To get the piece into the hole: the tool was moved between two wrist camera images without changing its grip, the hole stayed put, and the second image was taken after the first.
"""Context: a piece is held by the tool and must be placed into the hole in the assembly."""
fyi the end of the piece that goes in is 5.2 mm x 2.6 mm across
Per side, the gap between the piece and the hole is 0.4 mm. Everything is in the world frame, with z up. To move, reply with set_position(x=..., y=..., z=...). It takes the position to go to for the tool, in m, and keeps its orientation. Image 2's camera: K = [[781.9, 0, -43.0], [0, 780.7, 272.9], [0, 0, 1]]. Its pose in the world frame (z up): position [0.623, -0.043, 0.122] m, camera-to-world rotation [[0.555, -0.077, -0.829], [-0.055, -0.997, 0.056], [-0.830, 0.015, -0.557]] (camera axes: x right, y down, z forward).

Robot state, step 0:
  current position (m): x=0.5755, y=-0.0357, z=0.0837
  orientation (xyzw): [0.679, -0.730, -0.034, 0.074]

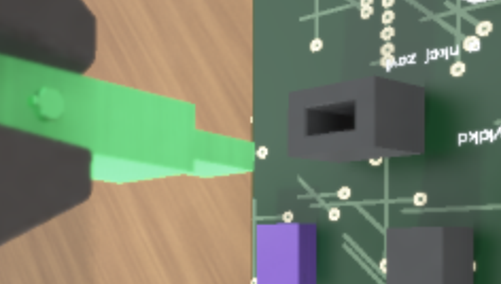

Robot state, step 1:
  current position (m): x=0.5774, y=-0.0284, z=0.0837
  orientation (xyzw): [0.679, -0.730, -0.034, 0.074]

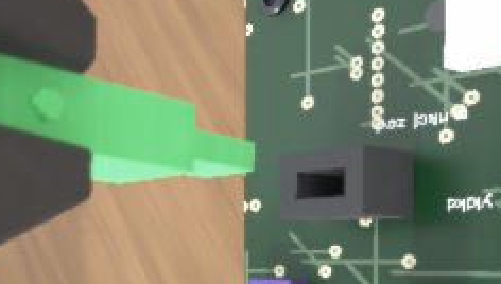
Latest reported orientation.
[0.679, -0.730, -0.034, 0.074]
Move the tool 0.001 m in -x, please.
set_position(x=0.5764, y=-0.0284, z=0.0837)
